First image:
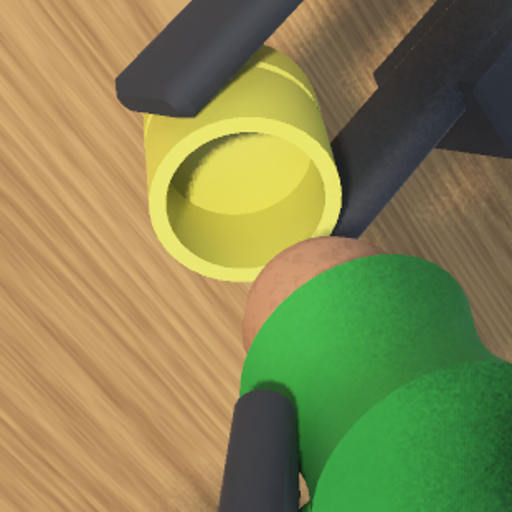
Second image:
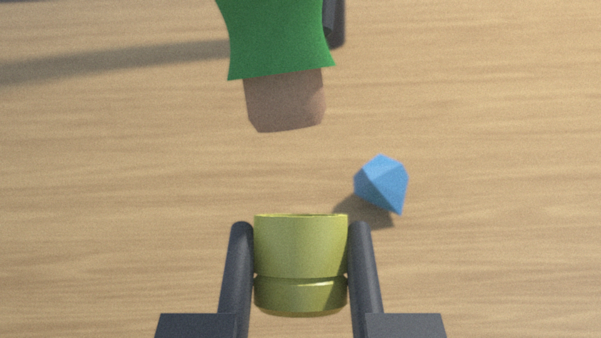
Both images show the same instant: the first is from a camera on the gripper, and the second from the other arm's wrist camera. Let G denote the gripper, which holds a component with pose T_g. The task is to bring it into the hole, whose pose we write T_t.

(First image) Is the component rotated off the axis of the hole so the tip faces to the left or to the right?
left

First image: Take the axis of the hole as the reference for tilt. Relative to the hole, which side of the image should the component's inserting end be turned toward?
Right

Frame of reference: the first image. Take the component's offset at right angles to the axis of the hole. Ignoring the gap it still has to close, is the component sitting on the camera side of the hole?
No

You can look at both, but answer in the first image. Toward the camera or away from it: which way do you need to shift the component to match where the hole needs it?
Toward

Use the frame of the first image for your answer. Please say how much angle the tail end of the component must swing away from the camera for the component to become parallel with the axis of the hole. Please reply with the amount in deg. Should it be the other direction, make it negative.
-2

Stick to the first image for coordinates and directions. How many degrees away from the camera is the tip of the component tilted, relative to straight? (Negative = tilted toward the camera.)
-2°
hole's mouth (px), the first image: (246, 202)
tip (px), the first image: (312, 297)
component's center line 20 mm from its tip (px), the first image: (378, 388)
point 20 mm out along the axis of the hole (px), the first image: (260, 283)
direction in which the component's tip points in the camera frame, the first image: [-0.44, -0.51, 0.73]
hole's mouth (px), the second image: (300, 215)
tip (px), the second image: (289, 127)
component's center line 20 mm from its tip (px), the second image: (278, 54)
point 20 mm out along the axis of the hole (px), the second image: (300, 144)
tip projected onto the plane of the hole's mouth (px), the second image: (289, 215)
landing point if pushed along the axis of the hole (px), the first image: (290, 198)

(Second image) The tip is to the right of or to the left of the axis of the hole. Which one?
left

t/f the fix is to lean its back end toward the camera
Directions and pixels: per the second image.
false

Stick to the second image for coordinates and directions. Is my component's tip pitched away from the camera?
Yes.
